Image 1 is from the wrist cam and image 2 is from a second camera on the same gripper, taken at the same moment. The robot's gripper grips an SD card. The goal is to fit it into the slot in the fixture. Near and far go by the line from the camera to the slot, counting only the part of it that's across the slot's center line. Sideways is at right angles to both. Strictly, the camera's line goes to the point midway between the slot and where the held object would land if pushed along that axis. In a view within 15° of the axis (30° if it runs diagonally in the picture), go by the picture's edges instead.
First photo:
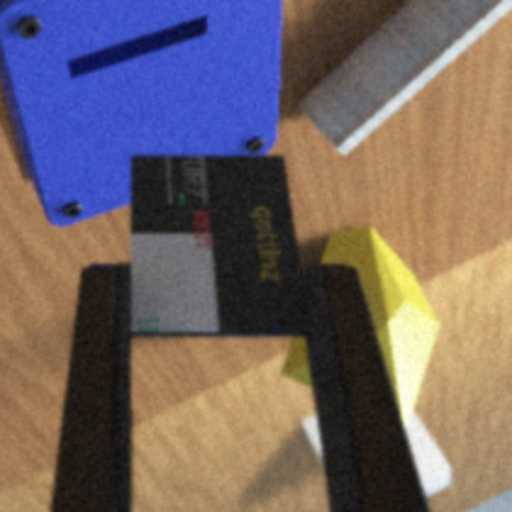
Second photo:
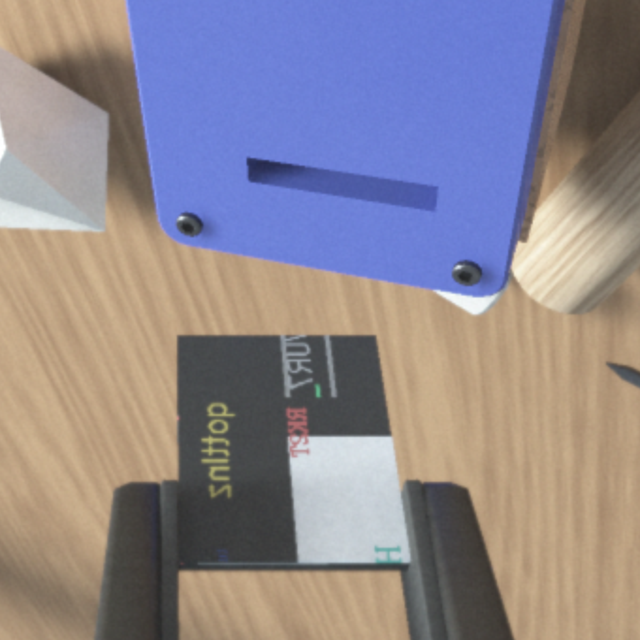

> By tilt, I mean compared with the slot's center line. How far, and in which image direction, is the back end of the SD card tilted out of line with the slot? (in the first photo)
20° to the left

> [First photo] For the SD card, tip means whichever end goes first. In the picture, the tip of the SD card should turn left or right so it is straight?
left

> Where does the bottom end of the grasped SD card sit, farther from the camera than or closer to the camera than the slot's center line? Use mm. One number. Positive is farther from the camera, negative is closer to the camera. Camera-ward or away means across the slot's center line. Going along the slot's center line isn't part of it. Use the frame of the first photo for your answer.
+0.2

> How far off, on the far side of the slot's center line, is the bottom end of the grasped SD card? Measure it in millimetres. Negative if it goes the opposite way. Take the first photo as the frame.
+0.2

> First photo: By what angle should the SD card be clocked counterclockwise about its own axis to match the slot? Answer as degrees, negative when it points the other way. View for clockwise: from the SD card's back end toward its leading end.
+6

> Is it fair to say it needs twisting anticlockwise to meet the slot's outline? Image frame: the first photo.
Yes
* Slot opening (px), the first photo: (139, 46)
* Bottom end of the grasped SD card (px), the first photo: (206, 158)
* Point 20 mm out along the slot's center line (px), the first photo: (183, 119)
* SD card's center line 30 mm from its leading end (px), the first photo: (219, 322)
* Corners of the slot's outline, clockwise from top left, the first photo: (67, 60), (207, 14), (207, 33), (71, 79)
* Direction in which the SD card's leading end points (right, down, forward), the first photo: [0.00, -0.79, 0.62]
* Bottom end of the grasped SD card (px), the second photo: (275, 339)
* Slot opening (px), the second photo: (339, 184)
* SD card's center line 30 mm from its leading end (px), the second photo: (292, 550)
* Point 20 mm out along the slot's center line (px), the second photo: (297, 287)
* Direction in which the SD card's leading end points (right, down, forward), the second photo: [0.00, -0.79, 0.62]
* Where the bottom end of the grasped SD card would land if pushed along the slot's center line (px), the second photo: (339, 182)
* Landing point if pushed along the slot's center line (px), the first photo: (139, 47)
